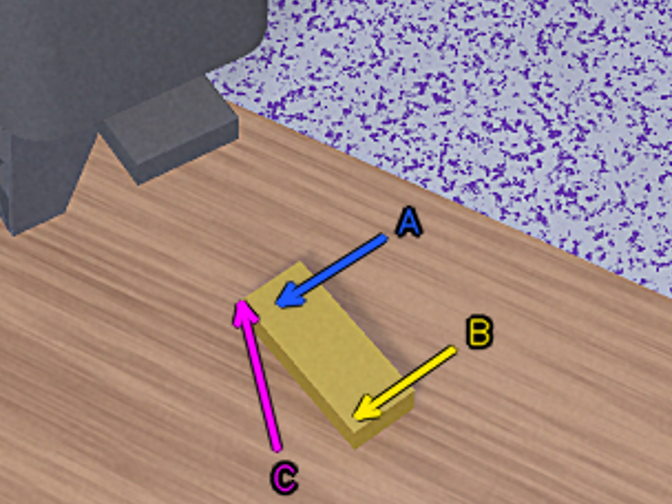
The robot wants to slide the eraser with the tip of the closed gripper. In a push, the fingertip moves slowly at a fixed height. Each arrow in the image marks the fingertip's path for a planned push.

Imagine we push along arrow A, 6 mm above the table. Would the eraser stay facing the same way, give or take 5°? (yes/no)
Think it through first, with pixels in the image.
The push goes from [383, 238] to [281, 302].
In the image, it goes mostly left.
The center of mass is at [327, 354].
The push's line passes above the center of mass.
Pushing left, above the center of mass, turns it counterclockwise.
Answer: no
